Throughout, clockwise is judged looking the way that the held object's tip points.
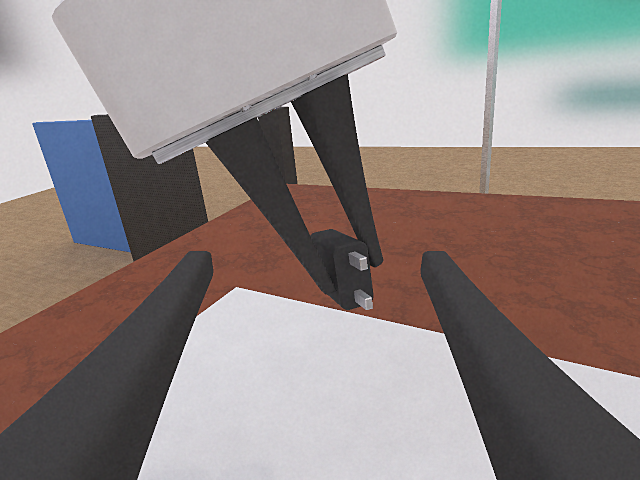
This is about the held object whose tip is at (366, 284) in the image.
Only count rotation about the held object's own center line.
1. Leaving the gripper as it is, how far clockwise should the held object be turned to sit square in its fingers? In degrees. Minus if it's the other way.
16.6
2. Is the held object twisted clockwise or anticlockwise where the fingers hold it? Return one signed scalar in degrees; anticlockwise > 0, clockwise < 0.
16.6
